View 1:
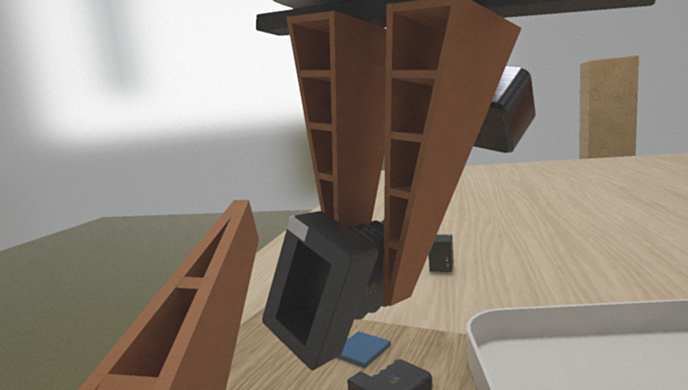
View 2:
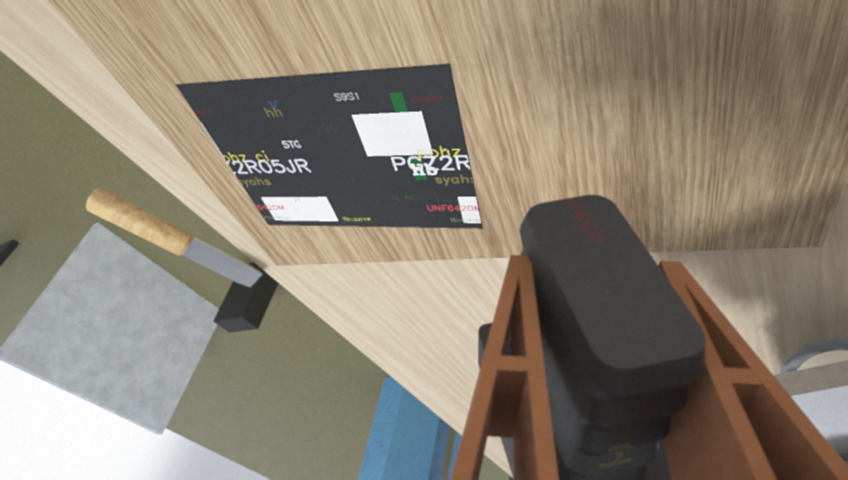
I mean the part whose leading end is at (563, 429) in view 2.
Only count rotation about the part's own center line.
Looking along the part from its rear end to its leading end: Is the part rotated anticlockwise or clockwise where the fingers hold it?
Anticlockwise
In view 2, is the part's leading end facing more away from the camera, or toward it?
Away
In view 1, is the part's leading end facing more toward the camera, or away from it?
Toward
